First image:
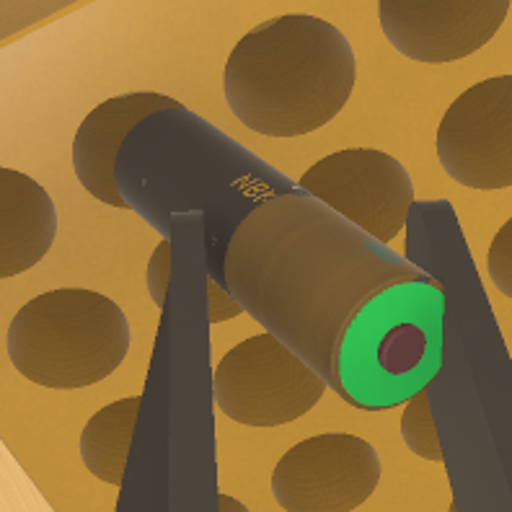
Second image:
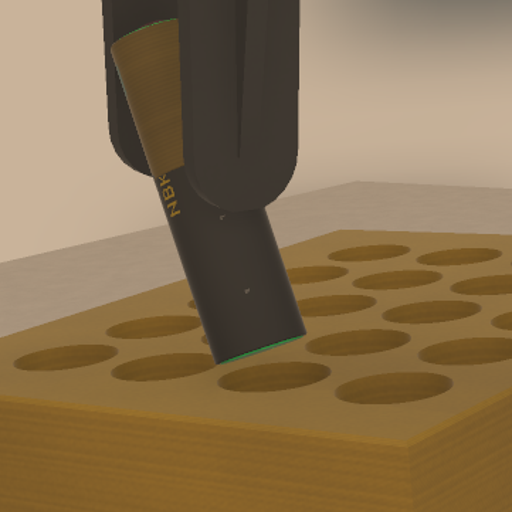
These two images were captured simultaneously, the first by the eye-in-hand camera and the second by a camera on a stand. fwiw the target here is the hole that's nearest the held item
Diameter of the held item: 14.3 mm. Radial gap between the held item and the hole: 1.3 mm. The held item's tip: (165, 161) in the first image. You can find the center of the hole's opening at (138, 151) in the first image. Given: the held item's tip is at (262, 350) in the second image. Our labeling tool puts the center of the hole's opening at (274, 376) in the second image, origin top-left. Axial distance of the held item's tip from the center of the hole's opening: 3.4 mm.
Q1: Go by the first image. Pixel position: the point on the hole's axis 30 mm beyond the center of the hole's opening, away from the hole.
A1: (169, 283)
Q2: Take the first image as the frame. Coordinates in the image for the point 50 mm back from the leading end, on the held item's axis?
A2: (397, 345)
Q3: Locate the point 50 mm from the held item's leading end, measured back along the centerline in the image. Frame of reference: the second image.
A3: (155, 33)
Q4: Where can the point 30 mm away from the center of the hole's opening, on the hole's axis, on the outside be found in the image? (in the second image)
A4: (254, 174)
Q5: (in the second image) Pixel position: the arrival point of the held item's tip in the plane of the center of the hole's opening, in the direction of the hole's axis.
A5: (264, 373)
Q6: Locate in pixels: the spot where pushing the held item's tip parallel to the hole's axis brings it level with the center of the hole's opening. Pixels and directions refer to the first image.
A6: (161, 148)
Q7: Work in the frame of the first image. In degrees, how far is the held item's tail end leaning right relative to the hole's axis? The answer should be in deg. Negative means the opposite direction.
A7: +19
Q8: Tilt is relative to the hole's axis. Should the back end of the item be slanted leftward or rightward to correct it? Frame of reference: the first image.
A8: It should be slanted leftward.
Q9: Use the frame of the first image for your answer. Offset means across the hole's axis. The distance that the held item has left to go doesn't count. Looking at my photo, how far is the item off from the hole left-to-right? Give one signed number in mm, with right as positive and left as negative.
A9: +2.9 mm
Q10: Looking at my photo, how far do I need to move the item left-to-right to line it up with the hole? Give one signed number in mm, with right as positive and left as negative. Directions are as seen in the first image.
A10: -2.9 mm
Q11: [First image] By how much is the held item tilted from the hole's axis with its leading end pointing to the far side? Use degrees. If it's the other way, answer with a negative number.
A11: +2
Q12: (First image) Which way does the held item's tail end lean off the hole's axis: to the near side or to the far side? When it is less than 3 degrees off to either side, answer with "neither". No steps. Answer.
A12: neither
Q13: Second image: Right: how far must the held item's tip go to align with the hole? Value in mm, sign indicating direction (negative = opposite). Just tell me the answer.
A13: +1.4
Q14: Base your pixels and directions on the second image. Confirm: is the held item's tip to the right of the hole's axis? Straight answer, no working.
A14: no
